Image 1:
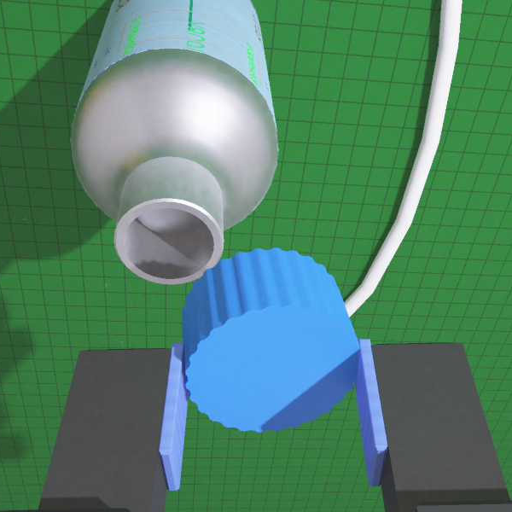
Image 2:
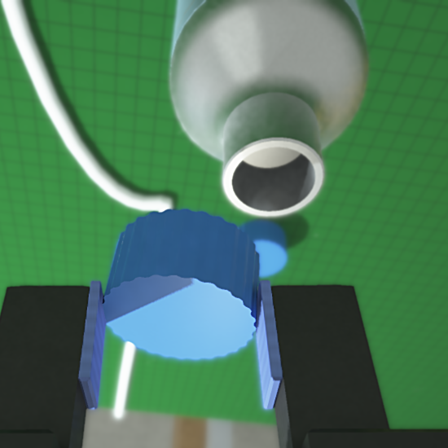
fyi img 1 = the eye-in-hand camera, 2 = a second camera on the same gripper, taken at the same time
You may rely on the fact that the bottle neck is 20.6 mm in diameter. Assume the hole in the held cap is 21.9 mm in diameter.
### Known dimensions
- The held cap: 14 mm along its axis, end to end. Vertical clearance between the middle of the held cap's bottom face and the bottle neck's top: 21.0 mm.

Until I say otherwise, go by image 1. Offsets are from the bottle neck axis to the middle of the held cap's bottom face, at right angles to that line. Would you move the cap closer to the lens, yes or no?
No
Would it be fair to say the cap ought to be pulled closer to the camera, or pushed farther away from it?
pushed
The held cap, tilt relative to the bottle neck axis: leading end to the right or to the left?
Left
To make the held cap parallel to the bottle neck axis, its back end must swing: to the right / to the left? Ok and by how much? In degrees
Left, 4 degrees
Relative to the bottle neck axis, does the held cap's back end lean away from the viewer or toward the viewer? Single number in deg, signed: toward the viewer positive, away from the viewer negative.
3
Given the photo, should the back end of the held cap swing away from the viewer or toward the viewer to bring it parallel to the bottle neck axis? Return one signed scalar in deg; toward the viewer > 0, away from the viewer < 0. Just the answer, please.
-3
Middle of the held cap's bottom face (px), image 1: (262, 313)
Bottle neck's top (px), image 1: (169, 245)
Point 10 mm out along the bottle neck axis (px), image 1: (166, 279)
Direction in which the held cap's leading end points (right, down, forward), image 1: [-0.15, -0.59, 0.79]
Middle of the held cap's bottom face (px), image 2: (187, 259)
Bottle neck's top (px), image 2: (273, 181)
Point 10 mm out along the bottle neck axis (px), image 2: (275, 216)
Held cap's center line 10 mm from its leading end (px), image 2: (180, 304)
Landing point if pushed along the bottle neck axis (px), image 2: (192, 181)
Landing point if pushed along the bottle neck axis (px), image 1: (255, 236)
